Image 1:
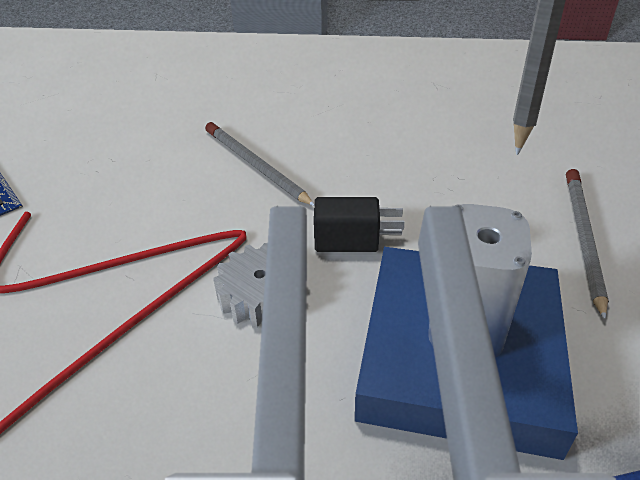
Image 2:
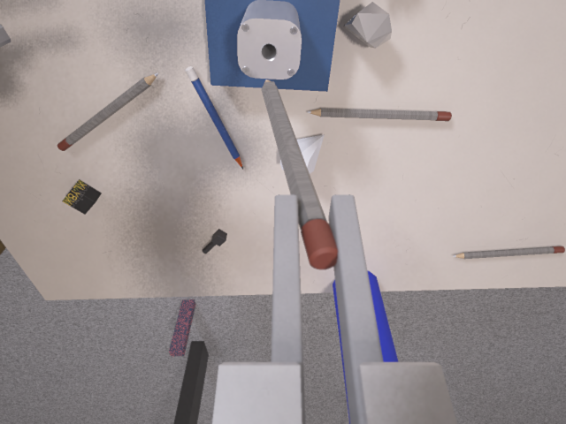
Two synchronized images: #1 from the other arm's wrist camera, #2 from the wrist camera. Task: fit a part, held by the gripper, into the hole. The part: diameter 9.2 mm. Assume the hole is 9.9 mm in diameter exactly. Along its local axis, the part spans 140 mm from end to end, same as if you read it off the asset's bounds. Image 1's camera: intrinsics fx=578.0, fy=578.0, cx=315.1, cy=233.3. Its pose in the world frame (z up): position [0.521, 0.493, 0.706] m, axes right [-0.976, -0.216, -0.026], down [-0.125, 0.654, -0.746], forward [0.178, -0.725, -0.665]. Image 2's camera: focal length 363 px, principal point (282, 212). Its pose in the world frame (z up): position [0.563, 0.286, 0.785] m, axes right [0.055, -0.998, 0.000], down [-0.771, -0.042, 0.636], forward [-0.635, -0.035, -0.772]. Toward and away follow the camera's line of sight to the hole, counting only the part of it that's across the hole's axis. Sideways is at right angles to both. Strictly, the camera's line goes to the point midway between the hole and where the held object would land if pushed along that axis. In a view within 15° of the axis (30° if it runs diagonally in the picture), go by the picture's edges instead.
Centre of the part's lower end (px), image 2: (266, 80)
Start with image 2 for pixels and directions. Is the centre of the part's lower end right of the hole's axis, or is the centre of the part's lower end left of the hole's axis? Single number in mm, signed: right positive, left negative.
0
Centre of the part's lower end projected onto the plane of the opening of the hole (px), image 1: (497, 235)
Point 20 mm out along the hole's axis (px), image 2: (267, 61)
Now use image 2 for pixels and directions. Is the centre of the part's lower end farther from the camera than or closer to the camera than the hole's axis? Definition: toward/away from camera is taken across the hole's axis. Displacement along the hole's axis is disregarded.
Farther
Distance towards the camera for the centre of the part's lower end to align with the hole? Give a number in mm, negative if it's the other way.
3
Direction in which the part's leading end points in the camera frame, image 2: [-0.15, -0.64, 0.75]
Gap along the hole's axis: 43 mm
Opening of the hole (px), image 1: (489, 235)
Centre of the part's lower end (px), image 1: (517, 154)
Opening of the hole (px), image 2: (268, 52)
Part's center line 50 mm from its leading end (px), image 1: (546, 21)
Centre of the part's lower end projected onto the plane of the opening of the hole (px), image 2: (268, 57)
